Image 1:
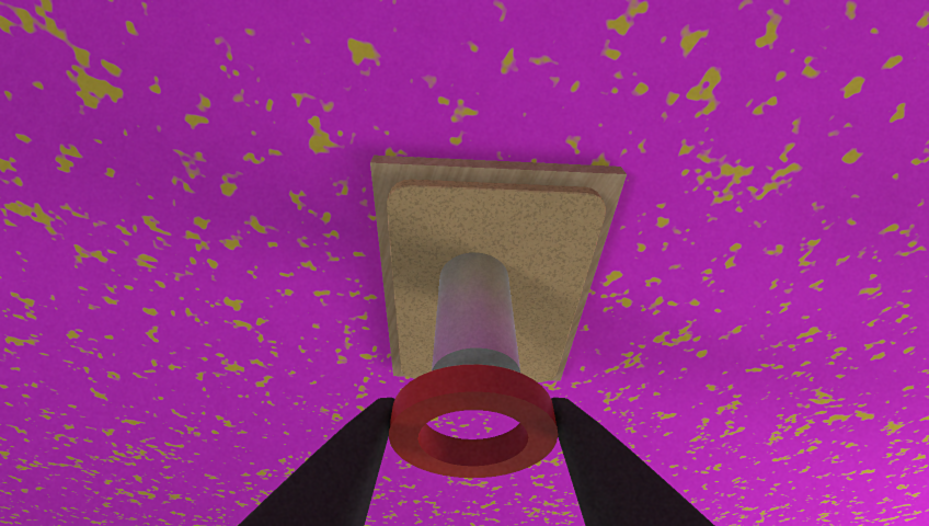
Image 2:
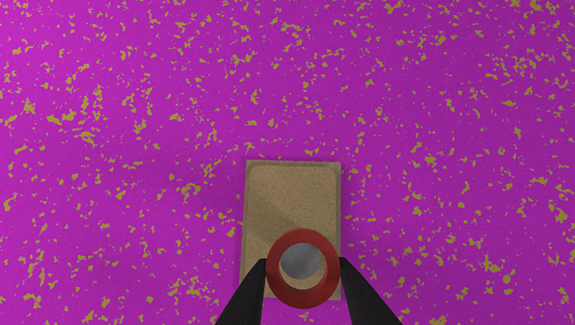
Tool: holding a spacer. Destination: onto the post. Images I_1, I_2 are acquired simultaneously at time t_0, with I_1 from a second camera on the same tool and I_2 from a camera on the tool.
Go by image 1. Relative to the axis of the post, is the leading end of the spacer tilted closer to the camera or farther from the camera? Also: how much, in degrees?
0.0 degrees
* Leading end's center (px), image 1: (472, 412)
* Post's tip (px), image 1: (476, 376)
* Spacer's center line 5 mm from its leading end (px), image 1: (473, 431)
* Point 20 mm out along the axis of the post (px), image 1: (477, 446)
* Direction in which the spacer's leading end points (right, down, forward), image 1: [0.00, -0.61, 0.80]
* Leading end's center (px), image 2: (302, 264)
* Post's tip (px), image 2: (299, 258)
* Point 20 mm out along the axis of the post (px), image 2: (301, 267)
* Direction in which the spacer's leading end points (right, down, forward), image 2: [0.01, 0.15, 0.99]
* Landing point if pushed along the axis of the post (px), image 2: (301, 259)
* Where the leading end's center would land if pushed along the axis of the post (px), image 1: (472, 375)
